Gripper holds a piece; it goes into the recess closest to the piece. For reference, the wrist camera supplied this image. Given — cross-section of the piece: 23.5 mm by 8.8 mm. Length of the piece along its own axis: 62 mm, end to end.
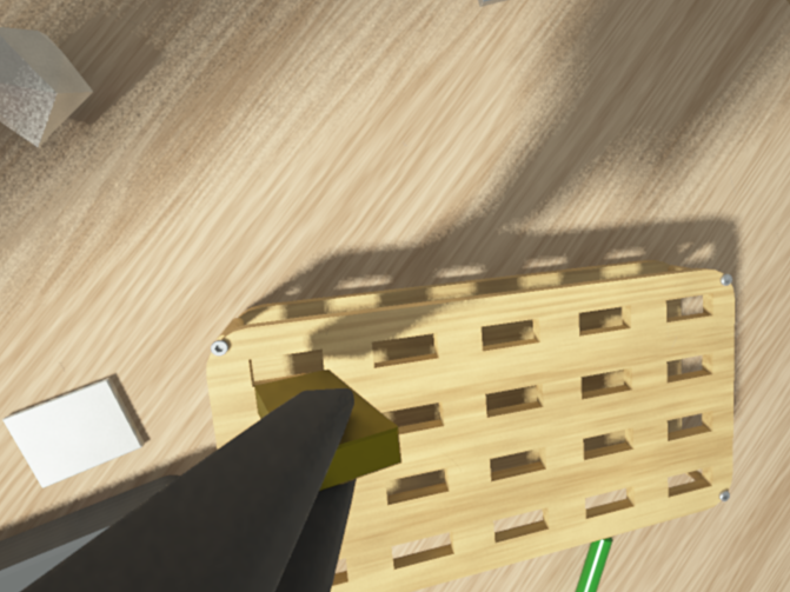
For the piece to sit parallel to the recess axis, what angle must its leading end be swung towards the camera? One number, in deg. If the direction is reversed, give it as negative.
7
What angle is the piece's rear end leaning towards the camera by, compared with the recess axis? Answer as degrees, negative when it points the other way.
7
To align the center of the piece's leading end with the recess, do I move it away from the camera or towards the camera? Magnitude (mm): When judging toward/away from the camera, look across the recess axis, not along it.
1.7 mm towards
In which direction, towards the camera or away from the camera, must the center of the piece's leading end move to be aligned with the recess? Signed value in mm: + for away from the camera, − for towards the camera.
-1.7
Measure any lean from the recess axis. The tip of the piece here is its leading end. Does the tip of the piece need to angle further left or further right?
Further right
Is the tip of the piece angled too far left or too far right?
Too far left
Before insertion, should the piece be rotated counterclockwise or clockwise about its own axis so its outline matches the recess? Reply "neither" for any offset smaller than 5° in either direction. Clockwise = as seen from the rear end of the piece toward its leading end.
neither
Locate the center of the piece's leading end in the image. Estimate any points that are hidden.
[293, 389]
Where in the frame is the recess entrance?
[287, 367]
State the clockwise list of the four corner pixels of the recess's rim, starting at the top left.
[248, 359], [322, 348], [325, 376], [251, 387]
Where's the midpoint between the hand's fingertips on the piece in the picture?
[331, 426]
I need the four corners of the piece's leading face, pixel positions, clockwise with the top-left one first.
[255, 386], [326, 370], [329, 392], [259, 409]
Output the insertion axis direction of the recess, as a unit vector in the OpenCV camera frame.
[-0.27, -0.12, 0.96]
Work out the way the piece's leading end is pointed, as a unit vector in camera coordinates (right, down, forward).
[-0.50, -0.04, 0.87]
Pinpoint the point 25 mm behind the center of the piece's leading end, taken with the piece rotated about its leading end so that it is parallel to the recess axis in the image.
[288, 421]
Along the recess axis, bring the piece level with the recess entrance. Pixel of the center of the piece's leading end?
[296, 373]
